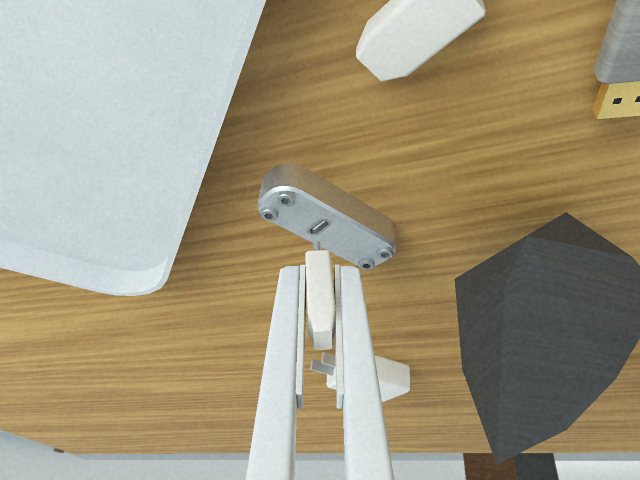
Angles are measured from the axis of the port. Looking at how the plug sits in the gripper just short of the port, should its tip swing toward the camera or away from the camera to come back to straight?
Its tip should swing 7° toward the camera.
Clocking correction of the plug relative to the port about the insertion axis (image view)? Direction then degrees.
CW 38 deg
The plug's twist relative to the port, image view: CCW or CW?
CCW
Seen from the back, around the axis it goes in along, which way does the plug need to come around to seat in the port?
Clockwise
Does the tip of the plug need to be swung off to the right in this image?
Yes.
